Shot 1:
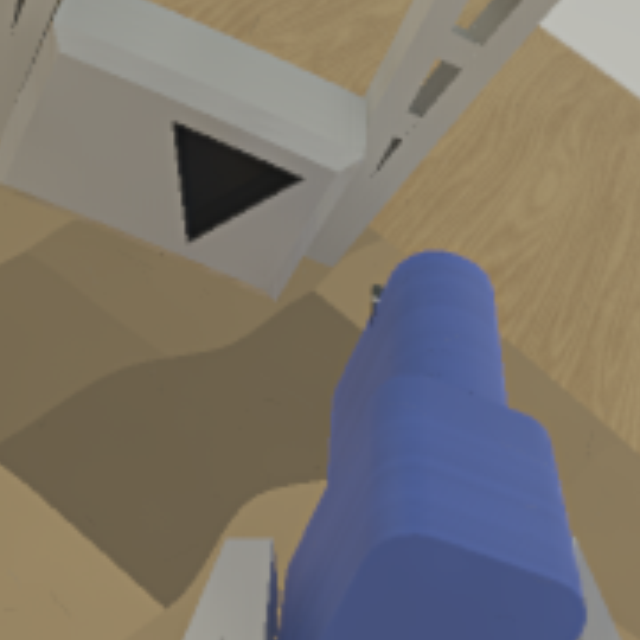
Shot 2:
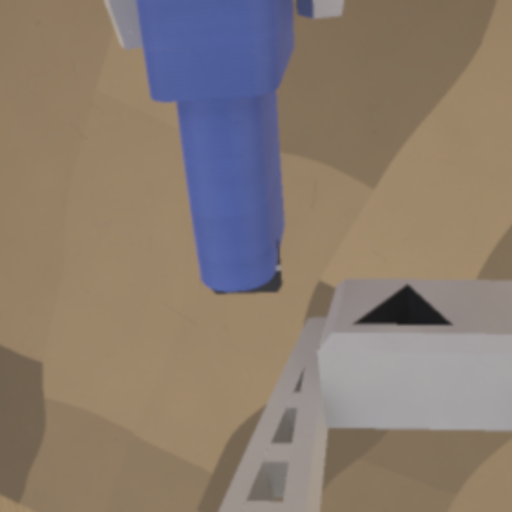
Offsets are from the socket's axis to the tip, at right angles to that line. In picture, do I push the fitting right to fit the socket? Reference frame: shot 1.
No

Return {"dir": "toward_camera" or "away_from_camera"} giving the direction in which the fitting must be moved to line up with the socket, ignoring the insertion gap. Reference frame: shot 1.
{"dir": "toward_camera"}

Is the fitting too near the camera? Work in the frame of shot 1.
No

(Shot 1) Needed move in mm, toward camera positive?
14.8 mm

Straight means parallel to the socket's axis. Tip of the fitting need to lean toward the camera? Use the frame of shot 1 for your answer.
Yes

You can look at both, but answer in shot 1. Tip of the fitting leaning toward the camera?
No

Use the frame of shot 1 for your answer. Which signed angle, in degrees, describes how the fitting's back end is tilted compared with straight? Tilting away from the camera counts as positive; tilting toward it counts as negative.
-6°

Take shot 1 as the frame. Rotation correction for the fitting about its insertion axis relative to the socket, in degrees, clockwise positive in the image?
+6
